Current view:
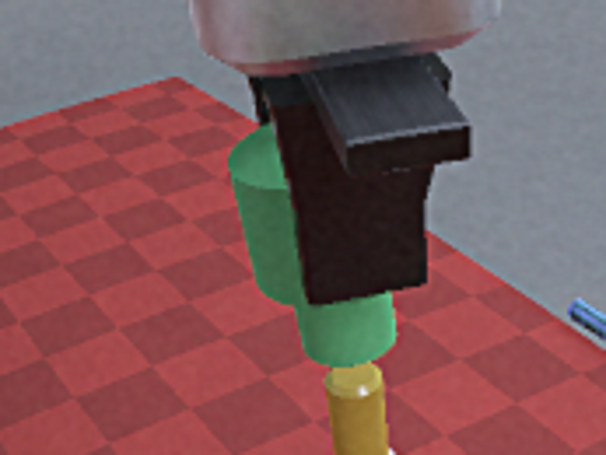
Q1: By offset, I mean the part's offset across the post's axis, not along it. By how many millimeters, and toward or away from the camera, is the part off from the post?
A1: 2.2 mm toward the camera.
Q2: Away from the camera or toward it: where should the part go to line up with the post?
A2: Away from it
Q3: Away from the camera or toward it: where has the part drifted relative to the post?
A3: Toward it
